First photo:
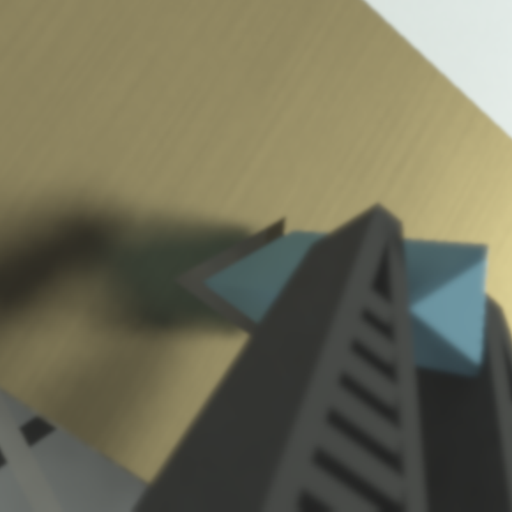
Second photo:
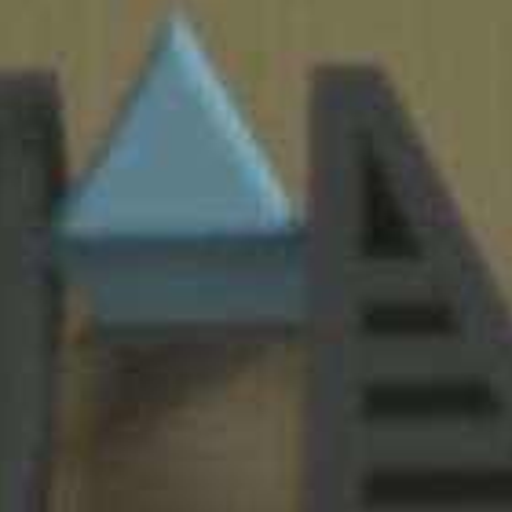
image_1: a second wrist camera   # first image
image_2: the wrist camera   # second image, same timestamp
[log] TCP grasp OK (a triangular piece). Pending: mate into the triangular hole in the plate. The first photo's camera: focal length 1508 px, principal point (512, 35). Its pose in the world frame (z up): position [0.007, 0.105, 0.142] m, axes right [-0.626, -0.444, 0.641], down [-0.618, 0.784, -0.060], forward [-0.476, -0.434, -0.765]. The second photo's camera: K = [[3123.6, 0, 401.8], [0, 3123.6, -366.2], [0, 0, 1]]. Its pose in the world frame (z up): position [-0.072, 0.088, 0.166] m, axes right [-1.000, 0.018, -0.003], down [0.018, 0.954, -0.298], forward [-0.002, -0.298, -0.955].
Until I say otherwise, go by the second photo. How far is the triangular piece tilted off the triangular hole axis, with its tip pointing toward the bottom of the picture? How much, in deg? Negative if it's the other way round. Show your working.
Tip at (221, 256)
30 mm back along its center line: (176, 174)
If it were straight, that would be at (176, 173)
The difference has a component of 0.5 px toward the bottom of the picture
At about 25.54 px/mm, that's 0.5 / 25.54 = 0.0 mm
Its back end leans asin(0.0 / 30) = 0° that way
So: 0

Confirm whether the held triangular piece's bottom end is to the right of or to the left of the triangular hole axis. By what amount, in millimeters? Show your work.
Tip at (221, 256), triangular hole at (212, 263)
Gap along the axis ≈ 1.2 mm
Pushed straight in, it lands at (222, 258)
Its miss has a component of 10.7 px to the right
Scale that way ≈ 20.43 px/mm
Offset = 10.7 / 20.43 = 0.5 mm
So: 0.5 mm right

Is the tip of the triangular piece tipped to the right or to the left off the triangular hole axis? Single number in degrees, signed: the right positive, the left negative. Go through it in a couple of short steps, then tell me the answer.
Tip at (221, 256)
30 mm back along its center line: (176, 174)
If it were straight, that would be at (176, 173)
The difference has a component of 0.3 px to the left
At about 25.37 px/mm, that's 0.3 / 25.37 = 0.0 mm
Its back end leans asin(0.0 / 30) = 0° that way
So: 0

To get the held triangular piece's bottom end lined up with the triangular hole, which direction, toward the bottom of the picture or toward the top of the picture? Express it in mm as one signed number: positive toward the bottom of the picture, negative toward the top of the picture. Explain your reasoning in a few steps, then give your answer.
Tip at (221, 256), triangular hole at (212, 263)
Gap along the axis ≈ 1.2 mm
Pushed straight in, it lands at (222, 258)
Its miss has a component of 5.1 px toward the top of the picture
Scale that way ≈ 20.73 px/mm
Offset = 5.1 / 20.73 = 0.2 mm
So: 0.2
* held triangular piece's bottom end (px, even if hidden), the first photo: (256, 284)
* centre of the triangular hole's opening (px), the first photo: (245, 282)
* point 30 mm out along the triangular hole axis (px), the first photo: (428, 306)
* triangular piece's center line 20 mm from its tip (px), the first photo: (374, 299)
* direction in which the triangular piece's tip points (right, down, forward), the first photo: [-0.64, 0.06, 0.77]
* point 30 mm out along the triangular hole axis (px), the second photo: (165, 184)
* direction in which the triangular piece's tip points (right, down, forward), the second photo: [0.00, 0.30, 0.95]
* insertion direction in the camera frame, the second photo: [0.00, 0.30, 0.95]
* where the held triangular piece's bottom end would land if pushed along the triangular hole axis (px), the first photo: (250, 283)
